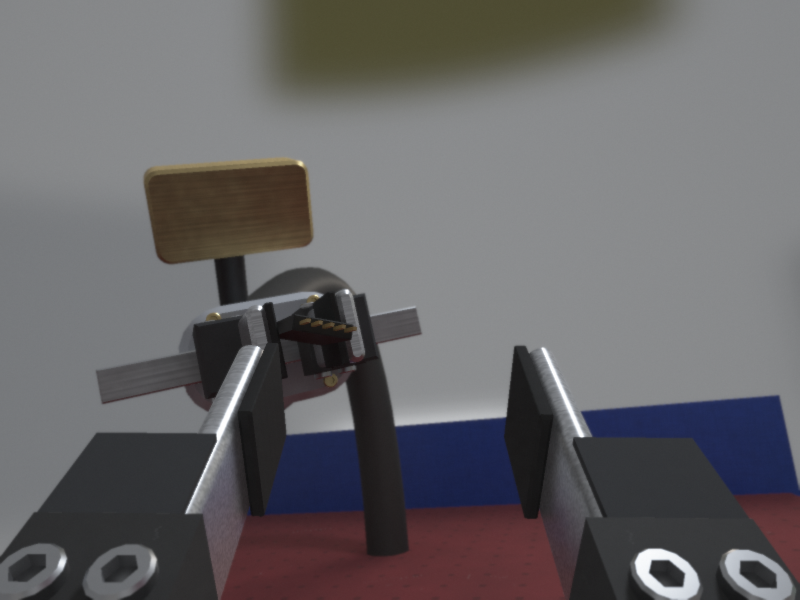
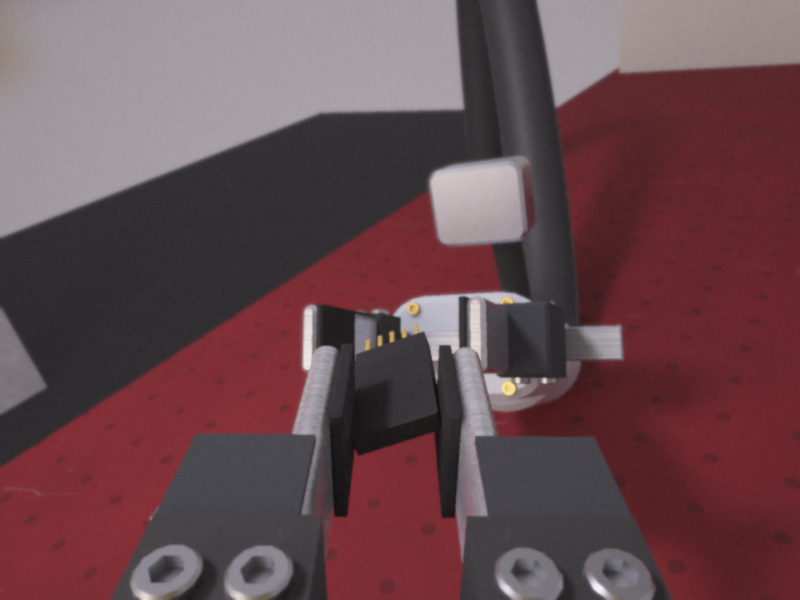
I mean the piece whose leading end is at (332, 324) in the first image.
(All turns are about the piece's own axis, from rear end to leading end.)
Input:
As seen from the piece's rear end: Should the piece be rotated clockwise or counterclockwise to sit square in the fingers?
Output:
Clockwise
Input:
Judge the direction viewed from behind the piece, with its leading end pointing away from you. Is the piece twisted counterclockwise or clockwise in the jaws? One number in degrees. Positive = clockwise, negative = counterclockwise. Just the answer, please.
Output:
-20
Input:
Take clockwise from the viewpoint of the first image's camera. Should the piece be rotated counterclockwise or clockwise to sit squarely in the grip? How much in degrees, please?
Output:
Counterclockwise, 20°
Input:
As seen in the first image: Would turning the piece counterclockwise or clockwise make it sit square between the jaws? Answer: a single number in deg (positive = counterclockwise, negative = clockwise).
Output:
+20
